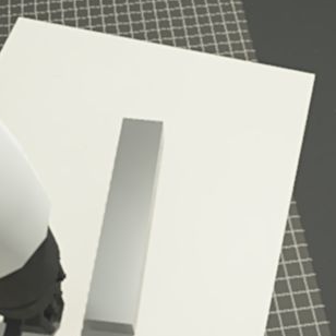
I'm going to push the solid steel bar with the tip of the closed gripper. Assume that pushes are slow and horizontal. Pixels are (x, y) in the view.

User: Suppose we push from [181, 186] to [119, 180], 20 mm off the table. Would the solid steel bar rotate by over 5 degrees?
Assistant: Yes.
